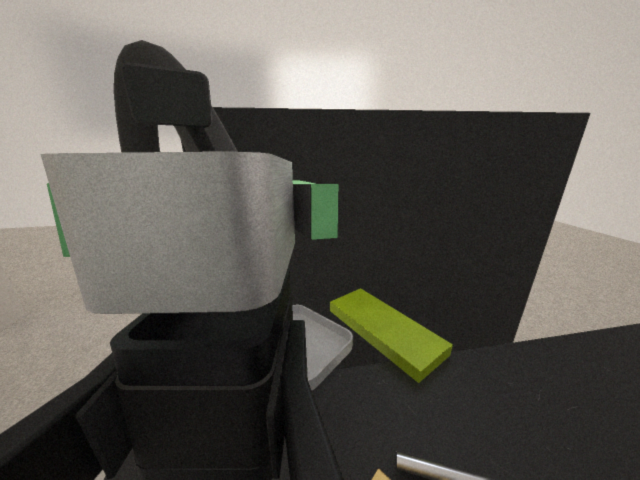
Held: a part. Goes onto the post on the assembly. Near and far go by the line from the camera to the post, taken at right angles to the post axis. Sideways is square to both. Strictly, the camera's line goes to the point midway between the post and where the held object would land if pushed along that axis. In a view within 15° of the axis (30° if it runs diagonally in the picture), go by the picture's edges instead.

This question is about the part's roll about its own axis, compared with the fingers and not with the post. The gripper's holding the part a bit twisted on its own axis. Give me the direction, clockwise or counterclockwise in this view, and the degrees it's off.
Clockwise, 17.9°
